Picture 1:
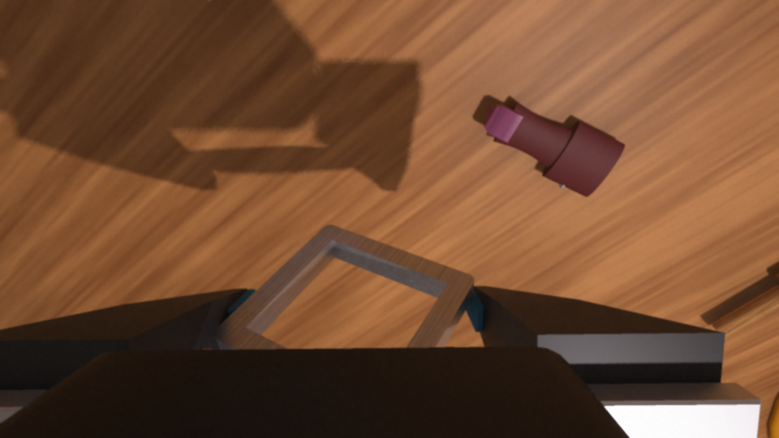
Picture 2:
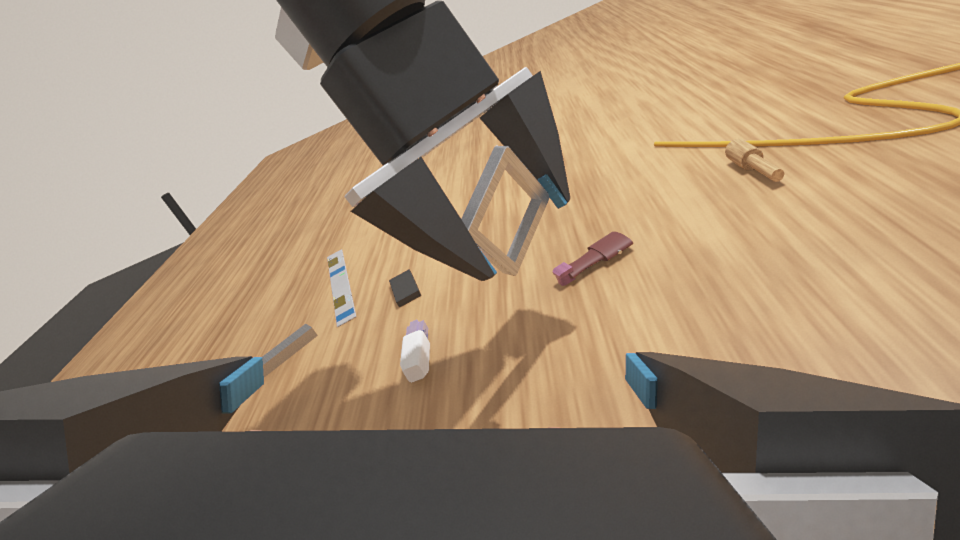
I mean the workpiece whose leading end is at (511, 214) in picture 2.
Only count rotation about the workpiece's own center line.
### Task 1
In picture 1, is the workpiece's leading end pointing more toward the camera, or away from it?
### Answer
away
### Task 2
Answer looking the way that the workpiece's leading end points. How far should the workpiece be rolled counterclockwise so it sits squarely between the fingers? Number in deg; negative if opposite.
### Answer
30
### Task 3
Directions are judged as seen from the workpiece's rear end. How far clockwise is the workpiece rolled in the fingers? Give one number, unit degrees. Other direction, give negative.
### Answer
30
